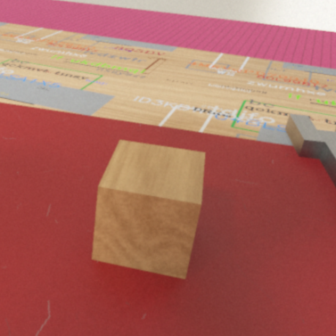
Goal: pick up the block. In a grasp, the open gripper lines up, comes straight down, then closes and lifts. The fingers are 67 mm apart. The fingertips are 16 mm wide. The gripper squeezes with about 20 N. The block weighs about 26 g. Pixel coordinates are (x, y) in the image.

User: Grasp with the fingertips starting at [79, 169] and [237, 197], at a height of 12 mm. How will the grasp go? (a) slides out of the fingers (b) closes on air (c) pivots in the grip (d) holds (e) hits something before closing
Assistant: d
